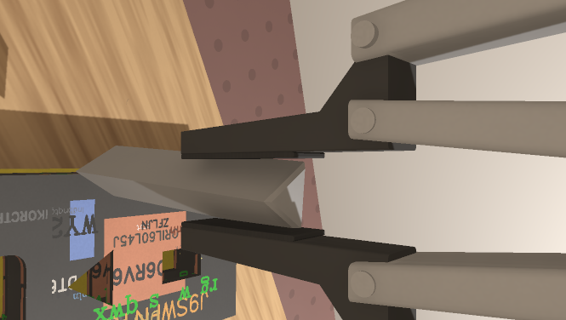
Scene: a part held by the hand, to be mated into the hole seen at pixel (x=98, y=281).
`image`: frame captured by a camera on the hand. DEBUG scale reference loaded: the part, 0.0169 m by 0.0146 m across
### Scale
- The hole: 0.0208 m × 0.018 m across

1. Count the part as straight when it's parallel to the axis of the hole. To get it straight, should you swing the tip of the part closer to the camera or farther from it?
farther
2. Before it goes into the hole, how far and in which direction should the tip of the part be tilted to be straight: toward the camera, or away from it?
2° away from the camera
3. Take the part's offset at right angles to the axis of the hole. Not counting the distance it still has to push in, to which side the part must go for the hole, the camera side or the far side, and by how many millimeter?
To the far side, 17.0 mm.
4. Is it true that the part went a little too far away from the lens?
No
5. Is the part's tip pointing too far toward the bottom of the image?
No
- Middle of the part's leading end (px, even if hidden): [100, 170]
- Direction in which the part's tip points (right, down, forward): [-0.74, -0.08, 0.67]
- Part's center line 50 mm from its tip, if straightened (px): [208, 176]
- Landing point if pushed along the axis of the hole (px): [83, 169]
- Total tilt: 3°
